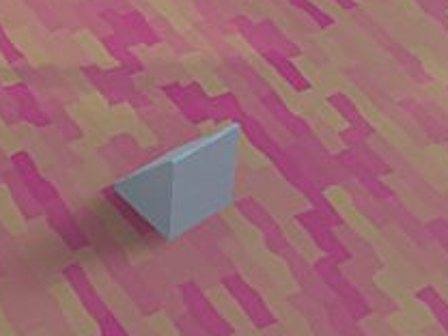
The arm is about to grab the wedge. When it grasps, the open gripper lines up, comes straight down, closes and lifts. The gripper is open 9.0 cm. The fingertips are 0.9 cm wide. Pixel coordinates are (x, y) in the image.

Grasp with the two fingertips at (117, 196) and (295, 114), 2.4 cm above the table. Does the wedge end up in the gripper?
Yes.
